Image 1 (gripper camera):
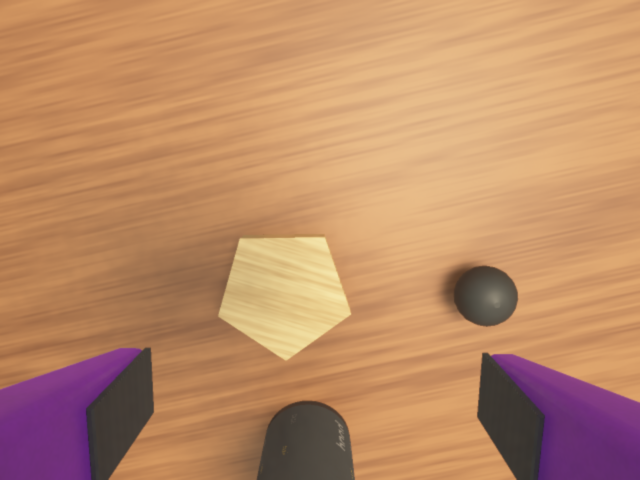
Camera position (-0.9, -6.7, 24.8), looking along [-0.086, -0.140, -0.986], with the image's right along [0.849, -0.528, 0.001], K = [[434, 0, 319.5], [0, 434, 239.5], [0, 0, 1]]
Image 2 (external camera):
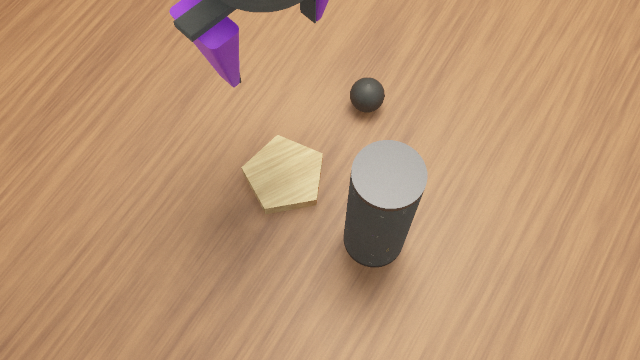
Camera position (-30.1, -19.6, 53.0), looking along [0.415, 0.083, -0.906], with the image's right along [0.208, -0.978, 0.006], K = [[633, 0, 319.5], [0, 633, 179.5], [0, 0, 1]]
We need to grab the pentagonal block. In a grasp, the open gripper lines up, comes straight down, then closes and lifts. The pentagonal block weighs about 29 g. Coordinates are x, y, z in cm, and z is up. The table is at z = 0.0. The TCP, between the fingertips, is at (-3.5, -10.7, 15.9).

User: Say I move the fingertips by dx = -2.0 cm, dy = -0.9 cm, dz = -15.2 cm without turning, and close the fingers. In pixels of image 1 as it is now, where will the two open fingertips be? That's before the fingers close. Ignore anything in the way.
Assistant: (233, 280) and (359, 282)

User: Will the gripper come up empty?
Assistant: Yes.
